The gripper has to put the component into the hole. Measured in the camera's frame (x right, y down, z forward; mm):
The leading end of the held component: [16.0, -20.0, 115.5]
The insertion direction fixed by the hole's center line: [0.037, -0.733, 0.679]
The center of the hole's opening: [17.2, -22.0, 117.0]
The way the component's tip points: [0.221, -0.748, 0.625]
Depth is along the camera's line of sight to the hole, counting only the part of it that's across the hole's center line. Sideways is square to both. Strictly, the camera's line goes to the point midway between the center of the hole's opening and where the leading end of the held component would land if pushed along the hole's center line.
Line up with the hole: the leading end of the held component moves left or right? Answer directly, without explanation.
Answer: right
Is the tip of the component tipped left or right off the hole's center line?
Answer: right
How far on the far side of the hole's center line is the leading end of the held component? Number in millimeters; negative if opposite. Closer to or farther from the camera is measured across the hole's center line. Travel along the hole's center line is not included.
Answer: 0
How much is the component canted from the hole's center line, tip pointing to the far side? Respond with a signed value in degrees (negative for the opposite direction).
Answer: -1
